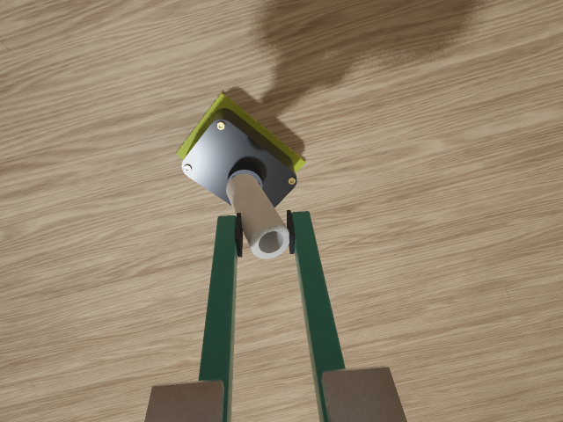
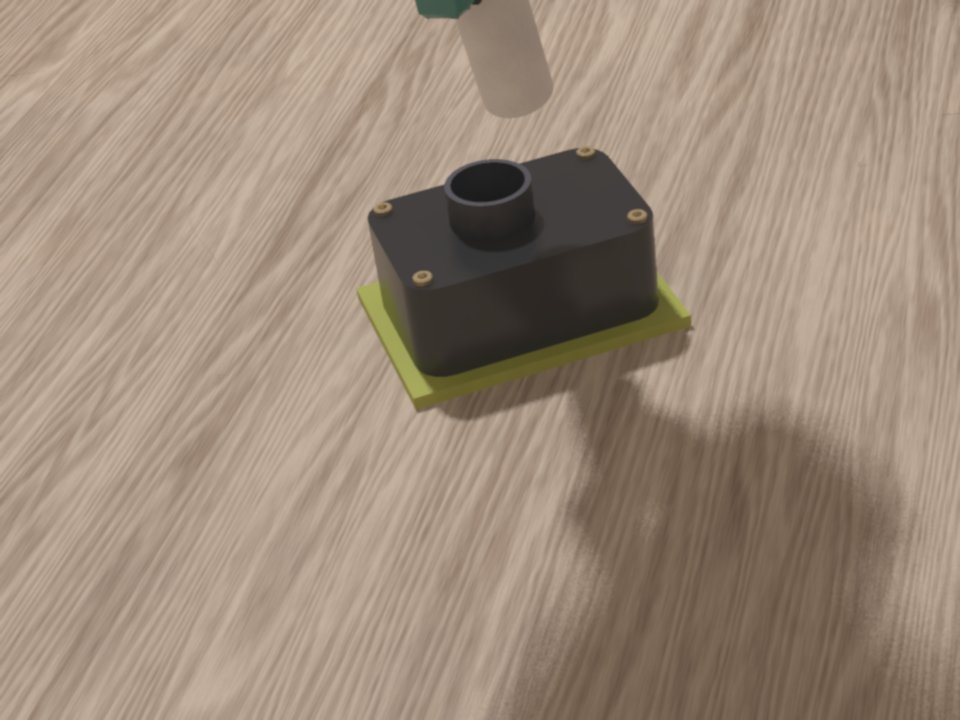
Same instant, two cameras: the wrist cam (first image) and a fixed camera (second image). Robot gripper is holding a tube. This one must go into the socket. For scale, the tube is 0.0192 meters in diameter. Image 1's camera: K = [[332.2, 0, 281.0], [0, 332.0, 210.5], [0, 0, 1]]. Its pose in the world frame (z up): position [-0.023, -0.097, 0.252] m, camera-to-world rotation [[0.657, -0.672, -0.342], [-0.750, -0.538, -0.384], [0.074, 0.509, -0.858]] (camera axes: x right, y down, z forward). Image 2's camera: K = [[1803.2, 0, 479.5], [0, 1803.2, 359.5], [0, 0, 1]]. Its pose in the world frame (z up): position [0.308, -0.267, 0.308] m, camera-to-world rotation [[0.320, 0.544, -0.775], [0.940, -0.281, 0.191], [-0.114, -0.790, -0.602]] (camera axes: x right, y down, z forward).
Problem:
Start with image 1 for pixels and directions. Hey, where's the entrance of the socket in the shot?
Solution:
(244, 186)

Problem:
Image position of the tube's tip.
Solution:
(242, 188)

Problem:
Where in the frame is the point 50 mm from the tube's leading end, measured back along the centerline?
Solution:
(267, 235)

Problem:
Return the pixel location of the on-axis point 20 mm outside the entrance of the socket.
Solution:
(244, 200)

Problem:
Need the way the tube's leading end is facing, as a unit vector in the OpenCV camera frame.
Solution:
[-0.33, -0.49, 0.81]

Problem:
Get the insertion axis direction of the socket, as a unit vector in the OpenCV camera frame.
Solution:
[-0.07, -0.51, 0.86]

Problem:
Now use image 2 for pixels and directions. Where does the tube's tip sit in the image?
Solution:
(517, 92)

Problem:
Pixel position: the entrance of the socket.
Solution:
(487, 181)

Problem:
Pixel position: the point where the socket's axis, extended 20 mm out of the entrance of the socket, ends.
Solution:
(479, 119)

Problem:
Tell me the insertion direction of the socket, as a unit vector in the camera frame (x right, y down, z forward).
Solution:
[0.11, 0.79, 0.60]

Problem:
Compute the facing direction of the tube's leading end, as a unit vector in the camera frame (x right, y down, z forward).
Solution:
[0.24, 0.62, 0.75]

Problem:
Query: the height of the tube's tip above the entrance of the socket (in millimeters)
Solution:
30.7 mm

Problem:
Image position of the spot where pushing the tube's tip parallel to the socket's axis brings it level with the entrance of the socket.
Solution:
(529, 190)

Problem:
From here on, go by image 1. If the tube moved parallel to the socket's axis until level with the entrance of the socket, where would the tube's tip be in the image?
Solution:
(243, 168)

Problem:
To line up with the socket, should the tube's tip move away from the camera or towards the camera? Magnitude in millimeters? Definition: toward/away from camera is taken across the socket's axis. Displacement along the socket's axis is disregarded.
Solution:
away, 13.3 mm

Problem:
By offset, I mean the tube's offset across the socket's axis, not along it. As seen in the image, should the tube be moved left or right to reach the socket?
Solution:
Right

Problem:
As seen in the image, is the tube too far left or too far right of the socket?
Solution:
Too far left

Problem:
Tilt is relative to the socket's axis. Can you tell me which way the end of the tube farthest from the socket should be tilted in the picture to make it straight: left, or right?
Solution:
Left

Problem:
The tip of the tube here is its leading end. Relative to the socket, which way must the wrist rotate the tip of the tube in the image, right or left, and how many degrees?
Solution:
Right, 15 degrees
